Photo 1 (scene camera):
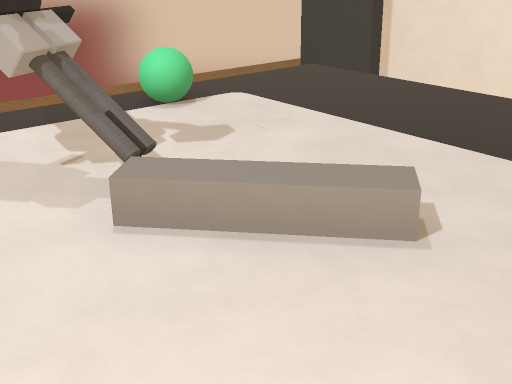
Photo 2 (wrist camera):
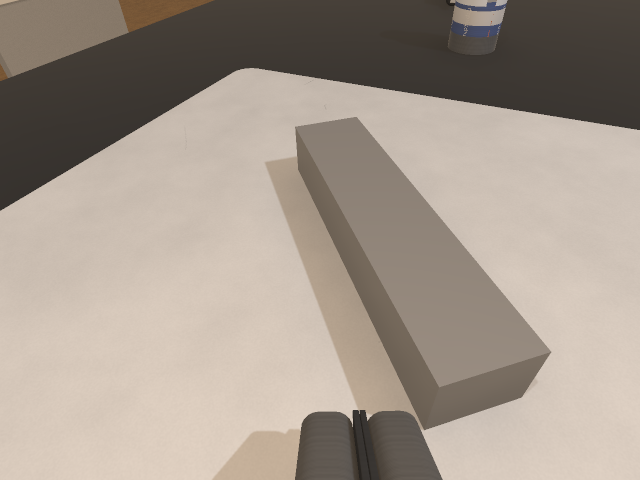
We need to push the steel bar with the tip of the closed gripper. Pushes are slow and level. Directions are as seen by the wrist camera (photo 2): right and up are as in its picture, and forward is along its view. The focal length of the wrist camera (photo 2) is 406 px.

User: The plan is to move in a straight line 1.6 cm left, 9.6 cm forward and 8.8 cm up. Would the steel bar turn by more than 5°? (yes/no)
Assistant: no

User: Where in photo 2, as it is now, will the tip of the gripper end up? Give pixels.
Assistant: [307, 161]

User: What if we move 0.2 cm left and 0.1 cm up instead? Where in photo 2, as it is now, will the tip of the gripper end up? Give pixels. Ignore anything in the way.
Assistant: [350, 422]
